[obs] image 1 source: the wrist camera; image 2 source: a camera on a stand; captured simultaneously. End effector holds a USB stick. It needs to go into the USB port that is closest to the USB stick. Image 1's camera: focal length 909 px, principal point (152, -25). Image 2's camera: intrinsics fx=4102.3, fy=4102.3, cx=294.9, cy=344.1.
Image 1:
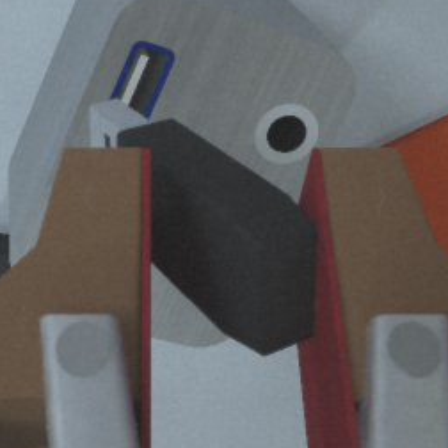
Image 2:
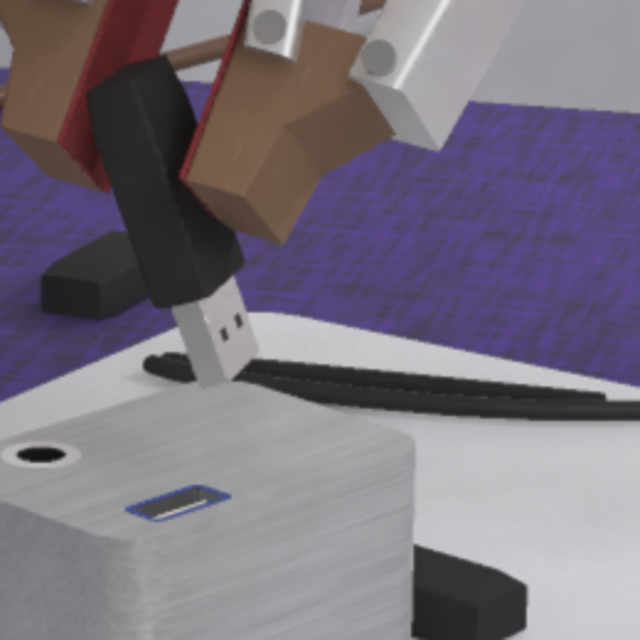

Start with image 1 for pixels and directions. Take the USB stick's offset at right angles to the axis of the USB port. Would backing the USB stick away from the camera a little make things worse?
No
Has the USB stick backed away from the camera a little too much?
No
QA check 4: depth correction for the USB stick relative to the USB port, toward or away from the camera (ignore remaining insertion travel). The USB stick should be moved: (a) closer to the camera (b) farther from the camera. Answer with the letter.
b
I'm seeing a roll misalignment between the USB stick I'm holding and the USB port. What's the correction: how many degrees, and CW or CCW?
23° CW
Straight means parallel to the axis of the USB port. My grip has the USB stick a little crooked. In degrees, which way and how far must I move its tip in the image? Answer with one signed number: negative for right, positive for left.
-20°
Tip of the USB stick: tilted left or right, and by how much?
Left by 20°
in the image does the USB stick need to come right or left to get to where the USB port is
right
